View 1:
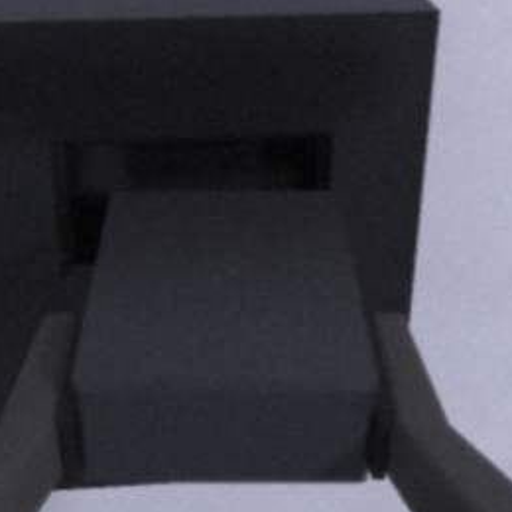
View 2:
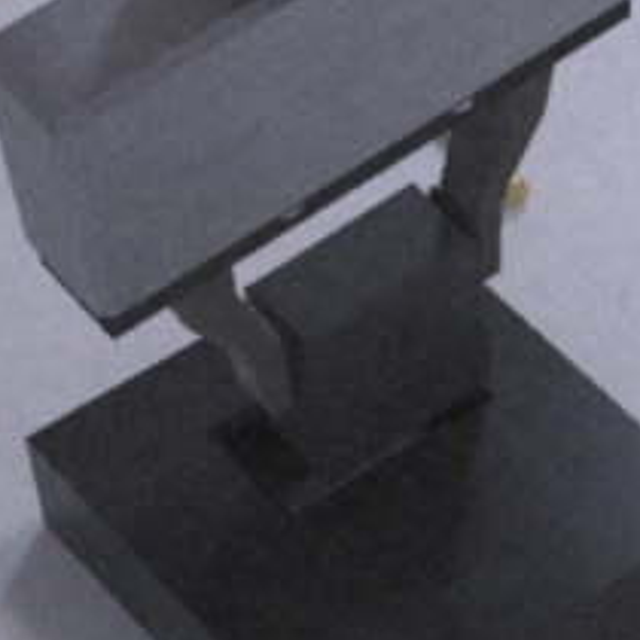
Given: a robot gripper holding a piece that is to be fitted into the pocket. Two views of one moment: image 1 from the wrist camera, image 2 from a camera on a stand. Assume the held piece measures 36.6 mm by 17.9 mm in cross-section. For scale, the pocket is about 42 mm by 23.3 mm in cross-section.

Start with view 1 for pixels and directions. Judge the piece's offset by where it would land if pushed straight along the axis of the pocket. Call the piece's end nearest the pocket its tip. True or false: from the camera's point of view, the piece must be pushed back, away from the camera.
False
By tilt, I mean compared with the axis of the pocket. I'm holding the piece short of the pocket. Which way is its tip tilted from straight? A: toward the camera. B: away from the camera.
A
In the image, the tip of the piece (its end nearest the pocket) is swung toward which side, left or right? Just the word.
right
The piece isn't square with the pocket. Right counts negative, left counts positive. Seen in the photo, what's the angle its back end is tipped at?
4°
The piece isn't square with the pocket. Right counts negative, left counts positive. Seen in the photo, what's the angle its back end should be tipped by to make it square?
-4°
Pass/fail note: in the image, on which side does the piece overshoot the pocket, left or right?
Right
